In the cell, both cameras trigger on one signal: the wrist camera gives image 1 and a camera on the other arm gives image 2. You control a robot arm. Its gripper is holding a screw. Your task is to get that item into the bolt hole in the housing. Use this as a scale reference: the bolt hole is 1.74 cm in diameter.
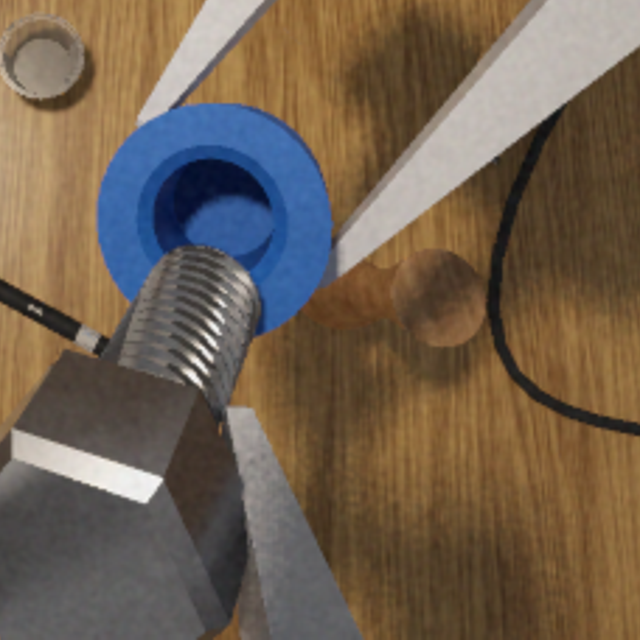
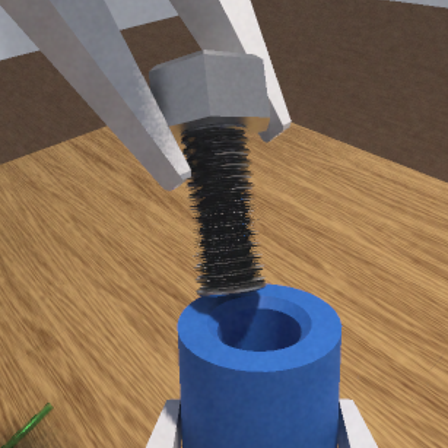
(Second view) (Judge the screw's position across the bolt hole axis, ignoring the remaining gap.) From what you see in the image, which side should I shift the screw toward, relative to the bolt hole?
The right

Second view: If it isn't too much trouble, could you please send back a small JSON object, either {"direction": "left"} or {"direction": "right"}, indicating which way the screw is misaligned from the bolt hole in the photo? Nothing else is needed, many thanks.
{"direction": "left"}

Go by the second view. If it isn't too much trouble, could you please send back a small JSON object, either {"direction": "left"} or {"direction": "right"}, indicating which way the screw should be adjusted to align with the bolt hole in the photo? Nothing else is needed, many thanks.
{"direction": "right"}

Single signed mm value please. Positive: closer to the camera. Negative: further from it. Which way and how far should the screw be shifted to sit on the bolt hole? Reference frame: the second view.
7.6

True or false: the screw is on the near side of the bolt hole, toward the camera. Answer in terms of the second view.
False

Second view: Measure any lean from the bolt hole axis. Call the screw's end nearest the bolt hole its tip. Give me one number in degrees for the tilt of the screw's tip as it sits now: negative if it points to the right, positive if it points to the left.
-6°

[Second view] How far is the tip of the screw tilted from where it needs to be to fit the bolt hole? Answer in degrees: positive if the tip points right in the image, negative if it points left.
+6°

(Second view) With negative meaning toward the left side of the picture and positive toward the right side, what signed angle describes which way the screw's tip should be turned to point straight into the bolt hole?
-6°

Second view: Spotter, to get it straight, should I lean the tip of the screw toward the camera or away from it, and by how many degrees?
Away from the camera, 21°
